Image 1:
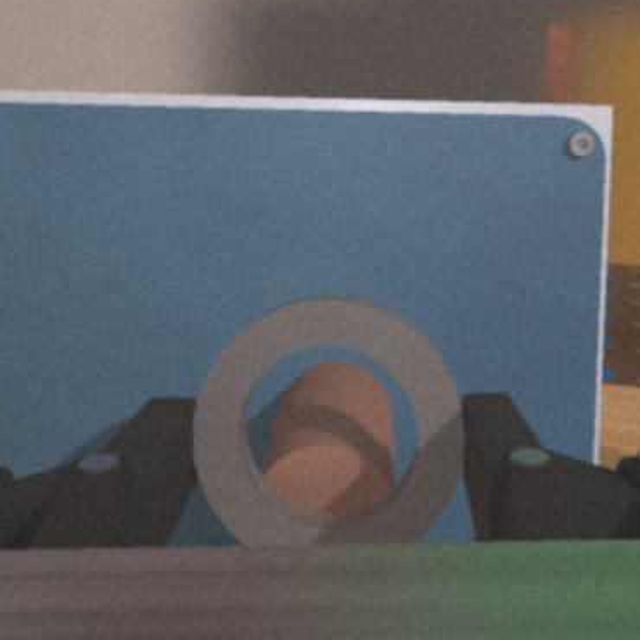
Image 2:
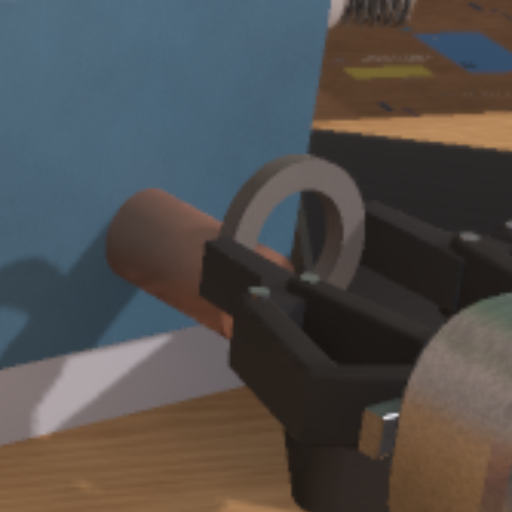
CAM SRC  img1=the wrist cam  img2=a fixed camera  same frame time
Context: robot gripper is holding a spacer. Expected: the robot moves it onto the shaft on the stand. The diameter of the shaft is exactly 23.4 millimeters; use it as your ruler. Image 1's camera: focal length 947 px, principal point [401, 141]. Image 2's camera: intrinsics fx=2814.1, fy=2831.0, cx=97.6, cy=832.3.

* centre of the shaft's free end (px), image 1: [323, 516]
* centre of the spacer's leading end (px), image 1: [332, 426]
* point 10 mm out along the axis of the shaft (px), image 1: [319, 548]
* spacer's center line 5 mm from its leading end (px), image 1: [328, 435]
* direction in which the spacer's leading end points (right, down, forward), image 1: [0.04, 0.03, 1.00]
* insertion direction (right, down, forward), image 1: [-0.02, -0.07, 1.00]
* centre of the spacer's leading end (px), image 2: [283, 239]
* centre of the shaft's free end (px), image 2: [259, 300]
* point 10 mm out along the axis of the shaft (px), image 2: [287, 315]
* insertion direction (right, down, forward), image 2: [-0.63, -0.48, 0.61]
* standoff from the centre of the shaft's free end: 3.5 mm
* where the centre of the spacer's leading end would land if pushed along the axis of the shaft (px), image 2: [273, 234]
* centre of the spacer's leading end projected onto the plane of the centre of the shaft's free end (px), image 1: [333, 417]

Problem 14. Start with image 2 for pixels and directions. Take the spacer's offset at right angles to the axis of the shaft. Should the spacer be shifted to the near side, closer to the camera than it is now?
No

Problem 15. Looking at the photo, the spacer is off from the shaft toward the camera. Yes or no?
Yes

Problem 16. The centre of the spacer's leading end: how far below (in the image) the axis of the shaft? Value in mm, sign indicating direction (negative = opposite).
-14.8

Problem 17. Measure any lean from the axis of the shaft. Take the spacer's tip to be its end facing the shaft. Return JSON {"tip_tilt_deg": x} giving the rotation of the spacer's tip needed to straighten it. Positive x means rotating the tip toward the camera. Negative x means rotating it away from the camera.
{"tip_tilt_deg": 5.8}

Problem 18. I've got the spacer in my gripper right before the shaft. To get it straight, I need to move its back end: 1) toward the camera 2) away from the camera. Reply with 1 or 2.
2

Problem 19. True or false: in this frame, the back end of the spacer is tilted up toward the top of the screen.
True
